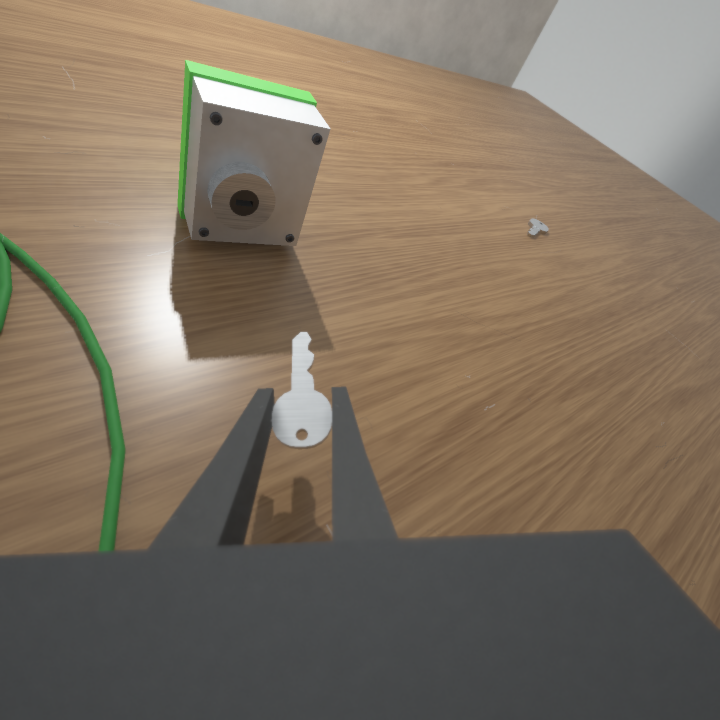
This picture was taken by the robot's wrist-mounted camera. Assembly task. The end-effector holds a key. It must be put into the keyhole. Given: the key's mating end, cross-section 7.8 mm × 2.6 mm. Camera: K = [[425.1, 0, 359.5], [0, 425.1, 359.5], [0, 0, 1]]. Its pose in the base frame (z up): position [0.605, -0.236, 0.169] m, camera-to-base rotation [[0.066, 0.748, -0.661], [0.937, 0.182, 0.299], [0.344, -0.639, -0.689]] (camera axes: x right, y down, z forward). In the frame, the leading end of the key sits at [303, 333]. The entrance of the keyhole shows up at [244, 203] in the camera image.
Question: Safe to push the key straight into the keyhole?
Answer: No. Tilt the key's rear end 20.3 deg right and 7.2 deg toward the camera, pivoting on its tip. Roll it 20.8 deg clockwise, as seen from its rear end. Shift the key 2.3 mm left. Then slide it straight in.

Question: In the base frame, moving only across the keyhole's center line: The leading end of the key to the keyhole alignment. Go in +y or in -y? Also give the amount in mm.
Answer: -y, 1.8 mm

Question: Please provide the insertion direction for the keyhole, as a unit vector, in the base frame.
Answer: [-0.94, -0.33, 0.00]

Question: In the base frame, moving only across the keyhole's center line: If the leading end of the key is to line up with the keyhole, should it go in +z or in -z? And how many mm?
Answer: -z, 1.2 mm

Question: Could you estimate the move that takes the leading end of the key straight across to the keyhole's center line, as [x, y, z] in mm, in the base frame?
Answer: [0.7, -1.8, -1.2]
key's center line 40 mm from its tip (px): [302, 440]
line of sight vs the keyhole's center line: 34.4 deg
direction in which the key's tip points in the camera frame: [-0.04, -0.90, 0.43]
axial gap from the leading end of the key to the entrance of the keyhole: 86.1 mm
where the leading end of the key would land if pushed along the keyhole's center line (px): [248, 201]
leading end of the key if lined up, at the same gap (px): [298, 336]
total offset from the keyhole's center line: 2.3 mm
